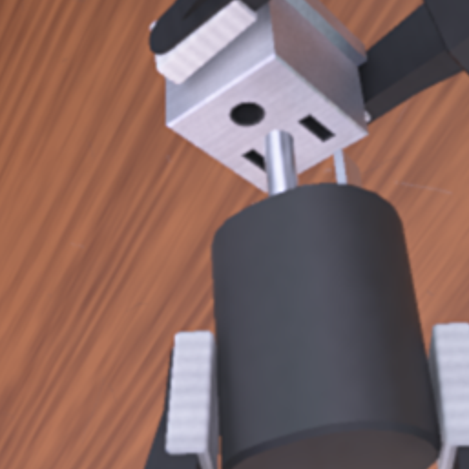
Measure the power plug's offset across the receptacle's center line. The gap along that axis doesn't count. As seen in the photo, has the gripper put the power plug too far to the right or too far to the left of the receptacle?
It has put it too far to the right.
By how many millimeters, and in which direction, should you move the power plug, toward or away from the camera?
3.9 mm away from the camera
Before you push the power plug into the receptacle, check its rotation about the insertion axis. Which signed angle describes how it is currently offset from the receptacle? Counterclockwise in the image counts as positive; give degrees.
-7°
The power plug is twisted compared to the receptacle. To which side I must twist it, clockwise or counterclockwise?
Counterclockwise
